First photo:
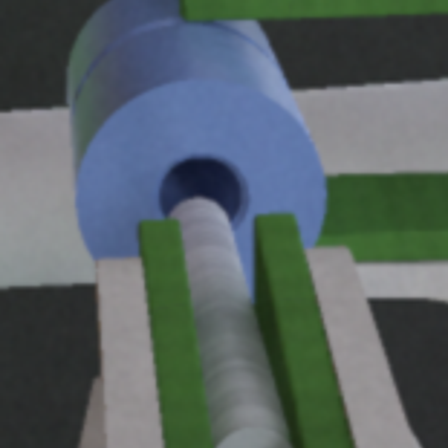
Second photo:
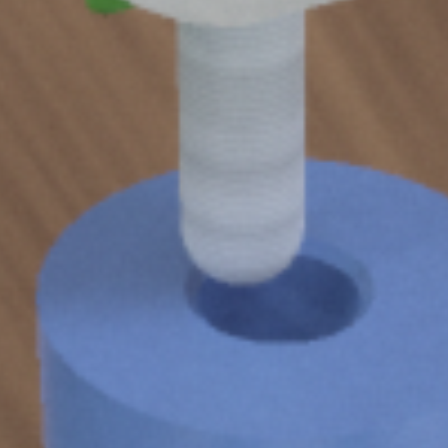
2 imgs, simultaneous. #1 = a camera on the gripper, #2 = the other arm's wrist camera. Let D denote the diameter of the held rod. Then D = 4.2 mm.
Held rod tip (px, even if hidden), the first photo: (195, 218)
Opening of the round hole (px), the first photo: (200, 199)
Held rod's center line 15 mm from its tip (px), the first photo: (219, 319)
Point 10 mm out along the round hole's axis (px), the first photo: (216, 261)
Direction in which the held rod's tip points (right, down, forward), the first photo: [0.00, -0.20, 0.98]
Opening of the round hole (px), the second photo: (278, 287)
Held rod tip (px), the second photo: (242, 273)
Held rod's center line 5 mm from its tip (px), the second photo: (241, 149)
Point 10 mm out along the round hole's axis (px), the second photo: (279, 32)
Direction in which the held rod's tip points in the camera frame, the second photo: [0.06, 0.87, 0.50]
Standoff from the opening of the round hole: 0.4 mm
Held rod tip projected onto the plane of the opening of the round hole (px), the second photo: (242, 282)
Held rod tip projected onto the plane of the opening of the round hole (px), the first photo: (194, 216)
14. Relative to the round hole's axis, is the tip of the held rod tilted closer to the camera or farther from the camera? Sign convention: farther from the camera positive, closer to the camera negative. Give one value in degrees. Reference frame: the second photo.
0
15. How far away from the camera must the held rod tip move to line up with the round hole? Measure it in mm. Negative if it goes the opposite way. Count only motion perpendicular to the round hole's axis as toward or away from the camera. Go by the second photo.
-0.3
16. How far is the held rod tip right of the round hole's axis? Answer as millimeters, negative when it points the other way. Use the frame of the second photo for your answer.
-1.2
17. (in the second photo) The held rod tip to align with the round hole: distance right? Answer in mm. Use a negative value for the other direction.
1.2
